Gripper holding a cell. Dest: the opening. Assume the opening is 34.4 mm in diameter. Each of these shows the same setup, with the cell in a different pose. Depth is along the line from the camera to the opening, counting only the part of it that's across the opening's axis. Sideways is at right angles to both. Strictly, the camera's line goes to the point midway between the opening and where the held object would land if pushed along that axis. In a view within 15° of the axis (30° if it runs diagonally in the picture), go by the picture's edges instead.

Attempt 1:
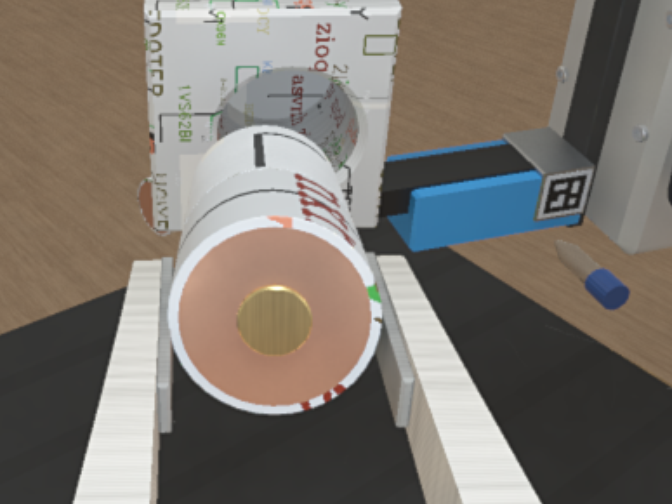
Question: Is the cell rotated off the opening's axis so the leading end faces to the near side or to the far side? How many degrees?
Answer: far side, 18°
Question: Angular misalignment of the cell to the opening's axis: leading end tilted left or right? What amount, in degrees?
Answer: 0°
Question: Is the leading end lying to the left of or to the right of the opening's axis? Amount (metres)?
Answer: left, 0.008 m
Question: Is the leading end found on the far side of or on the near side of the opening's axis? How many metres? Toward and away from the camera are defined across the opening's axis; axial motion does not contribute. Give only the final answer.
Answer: far side, 0.002 m
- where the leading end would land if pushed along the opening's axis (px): (257, 148)

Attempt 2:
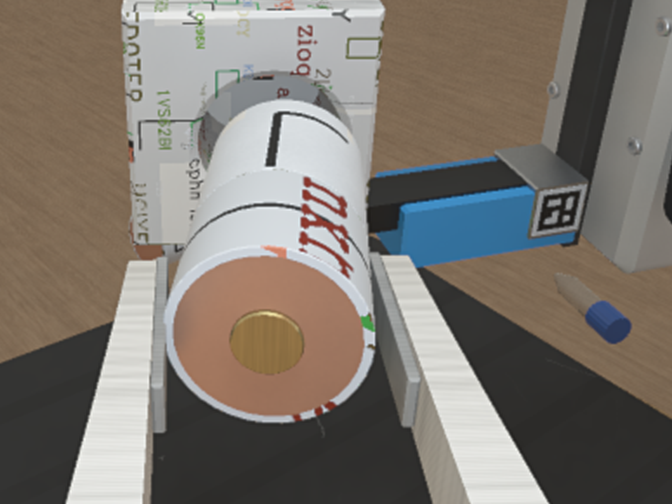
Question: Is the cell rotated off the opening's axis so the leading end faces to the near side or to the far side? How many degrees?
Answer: far side, 6°
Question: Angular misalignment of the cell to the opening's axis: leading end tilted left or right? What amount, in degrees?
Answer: right, 8°
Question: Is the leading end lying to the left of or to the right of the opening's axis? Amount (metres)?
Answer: right, 0.002 m
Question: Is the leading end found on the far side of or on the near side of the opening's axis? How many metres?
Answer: near side, 0.001 m
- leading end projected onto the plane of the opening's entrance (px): (280, 139)

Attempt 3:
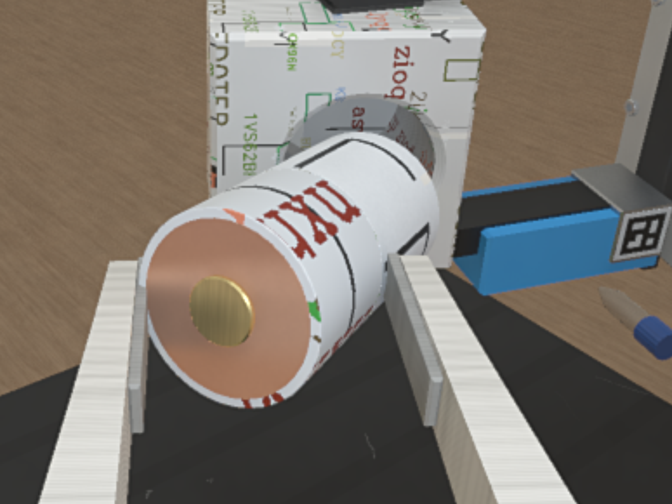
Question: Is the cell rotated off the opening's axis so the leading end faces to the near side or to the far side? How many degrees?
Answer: far side, 25°
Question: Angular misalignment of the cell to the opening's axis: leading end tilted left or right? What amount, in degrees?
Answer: right, 25°
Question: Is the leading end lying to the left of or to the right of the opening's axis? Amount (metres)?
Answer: left, 0.002 m
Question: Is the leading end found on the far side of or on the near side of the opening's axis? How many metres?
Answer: far side, 0.003 m
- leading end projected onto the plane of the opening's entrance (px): (356, 184)

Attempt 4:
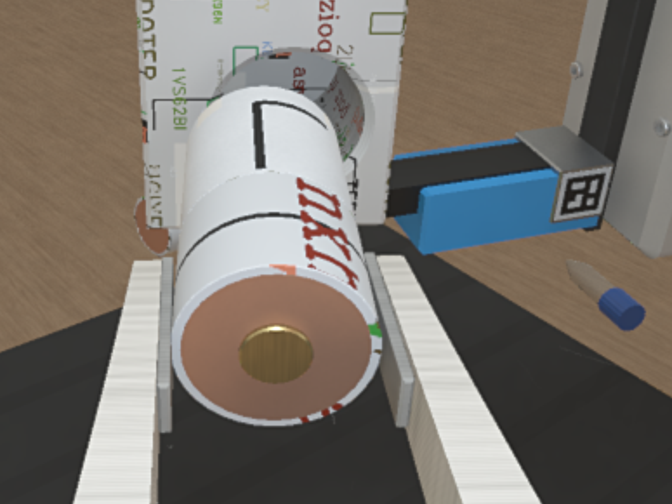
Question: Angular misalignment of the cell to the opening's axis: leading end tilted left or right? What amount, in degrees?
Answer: right, 2°
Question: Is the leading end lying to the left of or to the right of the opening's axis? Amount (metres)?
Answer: left, 0.007 m
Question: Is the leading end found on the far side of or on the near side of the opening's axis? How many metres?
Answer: far side, 0.001 m
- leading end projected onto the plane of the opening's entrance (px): (259, 133)

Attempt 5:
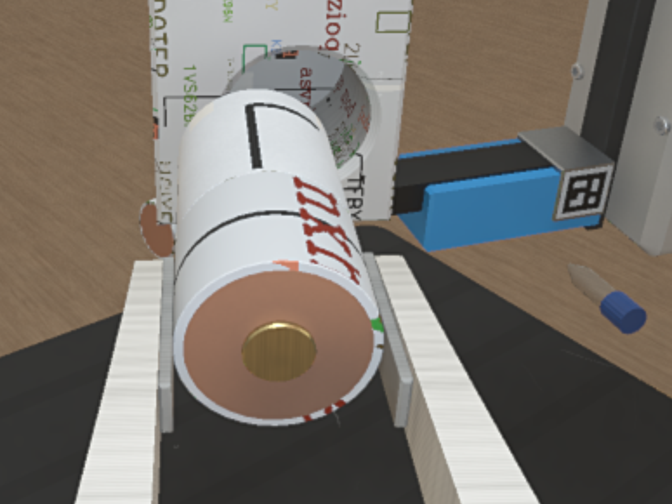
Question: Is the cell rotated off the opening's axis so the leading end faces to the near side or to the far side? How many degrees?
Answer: 0°
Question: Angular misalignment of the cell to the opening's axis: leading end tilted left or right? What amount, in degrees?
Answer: 0°
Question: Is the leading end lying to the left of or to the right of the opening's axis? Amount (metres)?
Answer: left, 0.011 m
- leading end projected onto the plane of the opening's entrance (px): (250, 129)

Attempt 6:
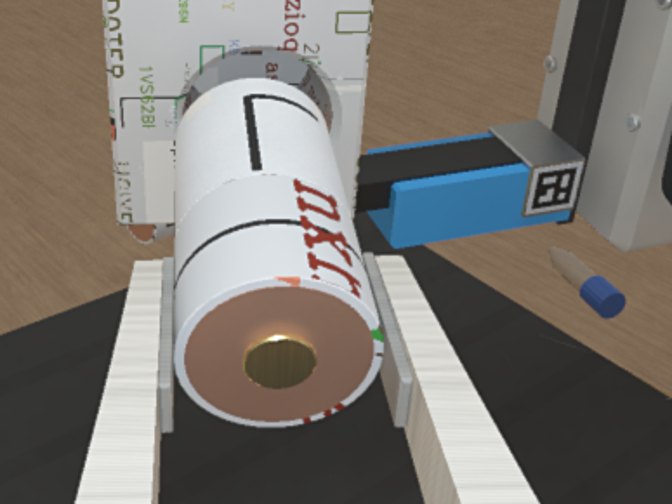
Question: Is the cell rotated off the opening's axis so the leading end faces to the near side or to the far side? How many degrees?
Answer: near side, 3°
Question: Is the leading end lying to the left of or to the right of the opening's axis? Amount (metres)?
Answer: left, 0.002 m
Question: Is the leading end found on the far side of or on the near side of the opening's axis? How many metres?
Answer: near side, 0.001 m
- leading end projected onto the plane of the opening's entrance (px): (248, 120)
